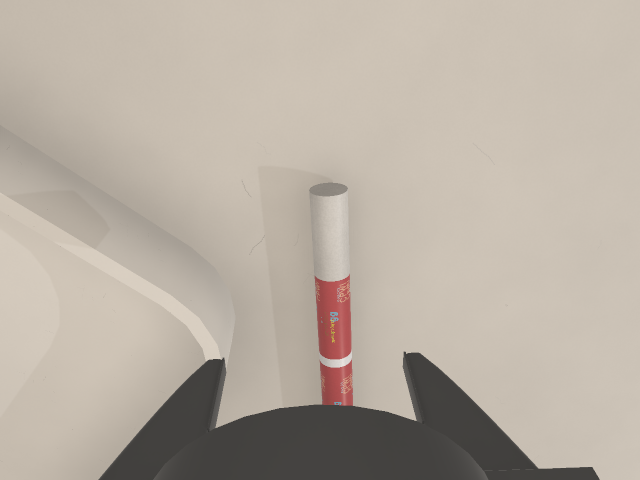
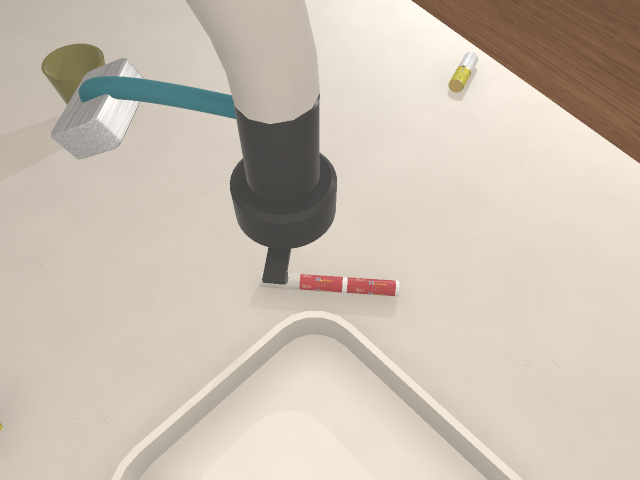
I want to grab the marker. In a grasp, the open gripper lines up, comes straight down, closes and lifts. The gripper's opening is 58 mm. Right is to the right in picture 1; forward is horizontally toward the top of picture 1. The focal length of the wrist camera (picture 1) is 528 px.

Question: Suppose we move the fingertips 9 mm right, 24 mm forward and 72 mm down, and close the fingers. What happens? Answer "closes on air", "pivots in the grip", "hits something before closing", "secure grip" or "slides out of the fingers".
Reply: secure grip
